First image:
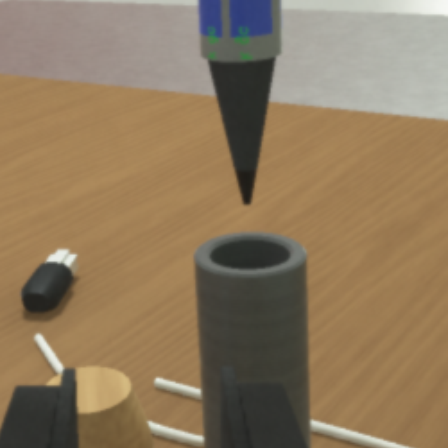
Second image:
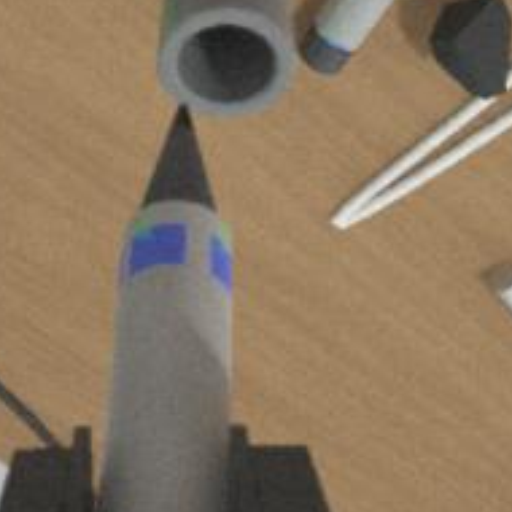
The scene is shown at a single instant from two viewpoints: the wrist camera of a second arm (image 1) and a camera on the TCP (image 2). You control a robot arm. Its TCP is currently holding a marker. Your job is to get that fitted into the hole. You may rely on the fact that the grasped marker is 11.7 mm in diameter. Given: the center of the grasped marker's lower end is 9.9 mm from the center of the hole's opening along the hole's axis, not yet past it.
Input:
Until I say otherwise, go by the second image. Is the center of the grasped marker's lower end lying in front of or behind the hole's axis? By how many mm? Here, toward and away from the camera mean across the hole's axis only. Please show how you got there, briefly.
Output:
The second image: leading end at (183, 106), hole at (225, 67)
The first image: leading end at (247, 204), hole at (249, 251)
Let g be the gap along the axis, d the offset away from the second image's camera, and s the offset to the right in the second image
s ≈ -5.2 mm
In the second image it looks 4.8 mm out along the axis: 0.6 g + 0.8 d + 0.02 s = 4.8
In the first image it looks 7.1 mm out along the axis: 0.92 g + 0.09 d + 0.38 s = 7.1
Solving: g = 10.0 mm, d = -1.4 mm
Answer: In front, 1.4 mm
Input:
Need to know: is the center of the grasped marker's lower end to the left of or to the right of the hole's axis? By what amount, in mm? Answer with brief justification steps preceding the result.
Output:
Leading end at (183, 106), hole at (225, 67)
Gap along the axis ≈ 9.9 mm
Pushed straight in, it lands at (185, 58)
Its miss has a component of 40.8 px to the left
Scale that way ≈ 7.87 px/mm
Offset = 40.8 / 7.87 = 5.2 mm
Answer: Left, 5.2 mm
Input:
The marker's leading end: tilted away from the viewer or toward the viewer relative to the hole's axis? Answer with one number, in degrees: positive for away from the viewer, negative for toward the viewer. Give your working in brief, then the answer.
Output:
If it were straight, the marker would be seen about 39° from end-on
It's seen about 39° from end-on
Its back end leans 39 - 39 = 0°
Answer: 0
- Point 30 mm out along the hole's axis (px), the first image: (242, 64)
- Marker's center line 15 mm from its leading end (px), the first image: (243, 106)
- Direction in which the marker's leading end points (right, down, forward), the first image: [0.07, 0.96, 0.26]
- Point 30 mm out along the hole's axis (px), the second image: (225, 233)
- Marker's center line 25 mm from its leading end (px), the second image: (176, 255)
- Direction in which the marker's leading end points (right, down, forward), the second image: [0.06, -0.63, 0.77]
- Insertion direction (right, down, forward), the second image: [0.05, -0.63, 0.77]
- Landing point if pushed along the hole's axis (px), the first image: (249, 265)
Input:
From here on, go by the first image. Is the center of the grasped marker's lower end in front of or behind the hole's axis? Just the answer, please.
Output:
In front
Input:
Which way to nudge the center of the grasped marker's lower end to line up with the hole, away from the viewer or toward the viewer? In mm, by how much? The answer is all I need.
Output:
Away, 5.4 mm
